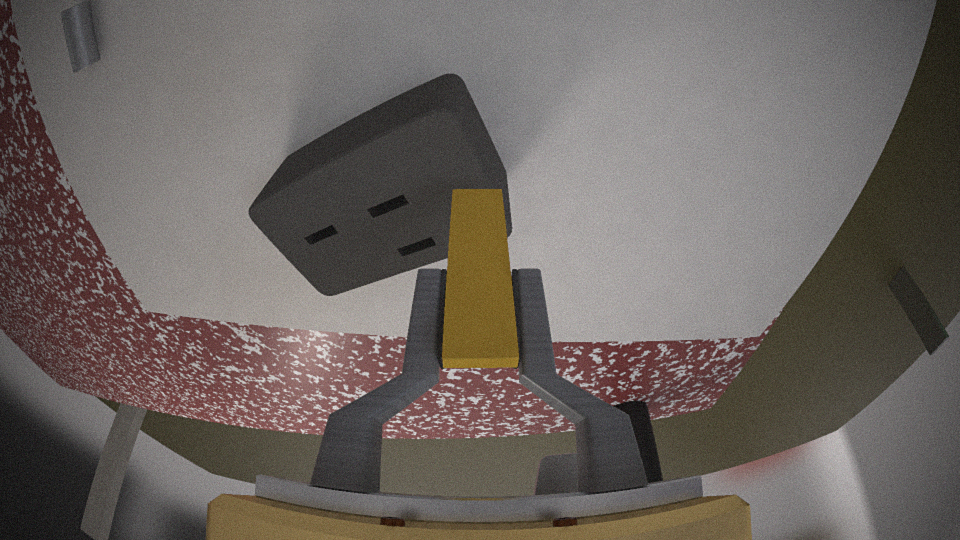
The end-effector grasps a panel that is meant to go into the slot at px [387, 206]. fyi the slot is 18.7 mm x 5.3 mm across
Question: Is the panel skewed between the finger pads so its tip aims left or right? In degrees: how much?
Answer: Left, 1°

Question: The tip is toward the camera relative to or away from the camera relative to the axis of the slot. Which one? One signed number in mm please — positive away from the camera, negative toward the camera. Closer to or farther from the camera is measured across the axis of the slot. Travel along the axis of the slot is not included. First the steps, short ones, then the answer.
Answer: Tip at (477, 193), slot at (387, 206)
Gap along the axis ≈ 15.3 mm
Pushed straight in, it lands at (477, 172)
Its miss has a component of 49.3 px toward the camera
Scale that way ≈ 2.01 px/mm
Offset = 49.3 / 2.01 = 24.5 mm
So: -24.5

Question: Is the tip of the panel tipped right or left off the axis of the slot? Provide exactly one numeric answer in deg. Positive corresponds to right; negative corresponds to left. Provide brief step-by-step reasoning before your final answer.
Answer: Tip at (477, 193)
50 mm back along its center line: (479, 296)
If it were straight, that would be at (476, 297)
The difference has a component of 2.5 px right
At about 3.65 px/mm, that's 2.5 / 3.65 = 0.7 mm
Its tail end leans asin(0.7 / 50) = 1° that way, so its tip points left
So: -1

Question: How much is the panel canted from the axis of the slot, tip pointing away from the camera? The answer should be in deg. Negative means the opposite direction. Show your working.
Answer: If it were straight, the panel would be seen about 34° from end-on
It's seen about 33° from end-on
Its tail end leans 34 - 33 = 1° toward the camera, so its tip points away from the camera
So: 1

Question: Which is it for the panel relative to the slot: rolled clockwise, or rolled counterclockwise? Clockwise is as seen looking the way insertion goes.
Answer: Clockwise

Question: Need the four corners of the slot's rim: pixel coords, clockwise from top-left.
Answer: (366, 209), (403, 194), (409, 203), (373, 218)

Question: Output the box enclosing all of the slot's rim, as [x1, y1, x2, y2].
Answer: [366, 194, 409, 218]

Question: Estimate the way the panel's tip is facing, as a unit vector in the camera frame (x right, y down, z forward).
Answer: [-0.02, -0.70, 0.71]
